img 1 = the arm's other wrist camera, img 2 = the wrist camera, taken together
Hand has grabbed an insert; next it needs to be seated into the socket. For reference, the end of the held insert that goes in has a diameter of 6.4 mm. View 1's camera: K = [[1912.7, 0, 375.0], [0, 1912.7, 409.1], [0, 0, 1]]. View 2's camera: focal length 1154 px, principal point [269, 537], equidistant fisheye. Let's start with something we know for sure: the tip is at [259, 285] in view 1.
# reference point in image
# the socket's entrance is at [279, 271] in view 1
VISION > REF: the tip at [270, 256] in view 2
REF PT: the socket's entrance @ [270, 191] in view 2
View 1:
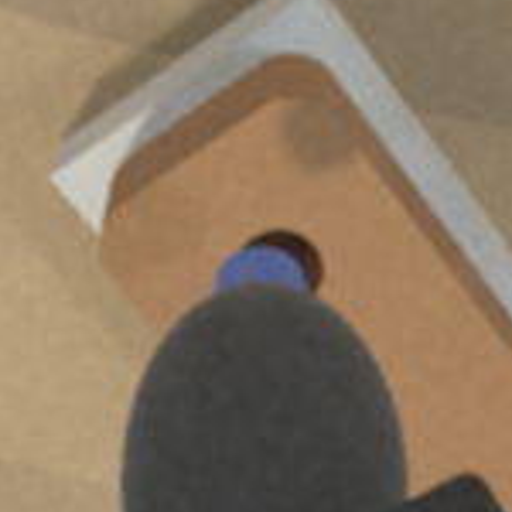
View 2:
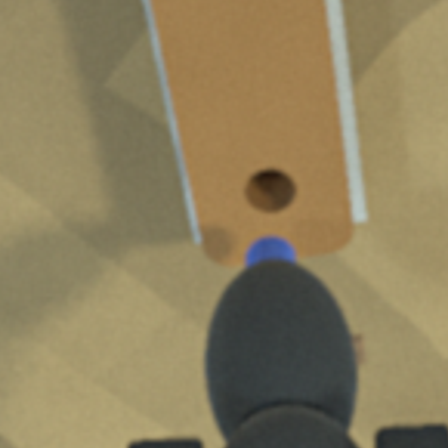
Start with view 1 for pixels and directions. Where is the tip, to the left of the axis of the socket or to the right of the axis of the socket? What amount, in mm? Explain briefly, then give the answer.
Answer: Tip at [259, 285], socket at [279, 271]
Gap along the axis ≈ 10.7 mm
Pushed straight in, it lands at [259, 228]
Its miss has a component of 19.3 px to the left
Scale that way ≈ 13.21 px/mm
Offset = 19.3 / 13.21 = 1.5 mm
So: 1.5 mm left

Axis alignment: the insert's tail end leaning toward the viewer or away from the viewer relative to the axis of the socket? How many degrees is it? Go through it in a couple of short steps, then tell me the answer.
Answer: Tip at [259, 285]
20 mm back along its center line: [263, 431]
If it were straight, that would be at [259, 416]
The difference has a component of 15.6 px away from the viewer
At about 14.47 px/mm, that's 15.6 / 14.47 = 1.1 mm
Its tail end leans asin(1.1 / 20) = 3° that way, so its tip points toward the viewer
So: 3° away

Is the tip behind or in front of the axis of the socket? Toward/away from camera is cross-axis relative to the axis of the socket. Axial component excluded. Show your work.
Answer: View 1: tip at [259, 285], socket at [279, 271]
View 2: tip at [270, 256], socket at [270, 191]
Let g be the gap along the axis, d the offset away from view 1's camera, and s the offset to the right in view 1
s ≈ -1.5 mm
In view 1 it looks 1.0 mm out along the axis: 0.39 g + 0.92 d + 0.01 s = 1.0
In view 2 it looks 8.5 mm out along the axis: 0.48 g - 0.75 d - 0.45 s = 8.5
Solving: g = 10.8 mm, d = -3.5 mm
So: In front
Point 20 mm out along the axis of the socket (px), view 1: [281, 388]
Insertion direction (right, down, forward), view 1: [-0.05, -0.46, 0.89]
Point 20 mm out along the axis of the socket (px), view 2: [275, 271]
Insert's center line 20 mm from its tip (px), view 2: [278, 341]
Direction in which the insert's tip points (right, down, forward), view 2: [-0.04, -0.68, 0.73]
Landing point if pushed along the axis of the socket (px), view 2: [268, 215]

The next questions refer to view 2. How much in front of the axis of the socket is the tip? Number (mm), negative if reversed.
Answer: -3.7

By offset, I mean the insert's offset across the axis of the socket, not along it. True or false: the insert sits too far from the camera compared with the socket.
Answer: True

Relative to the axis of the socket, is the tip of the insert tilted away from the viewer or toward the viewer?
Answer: Away

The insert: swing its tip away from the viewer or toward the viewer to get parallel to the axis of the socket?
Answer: Toward
